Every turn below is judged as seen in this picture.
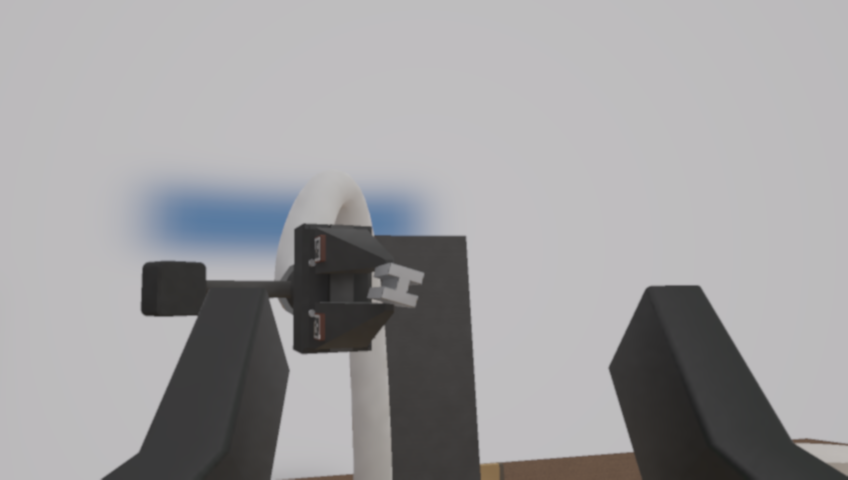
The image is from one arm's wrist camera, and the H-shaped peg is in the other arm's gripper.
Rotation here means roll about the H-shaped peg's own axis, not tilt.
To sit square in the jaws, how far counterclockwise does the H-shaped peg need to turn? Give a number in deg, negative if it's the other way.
16

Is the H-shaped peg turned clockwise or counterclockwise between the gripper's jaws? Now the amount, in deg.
Clockwise, 16°
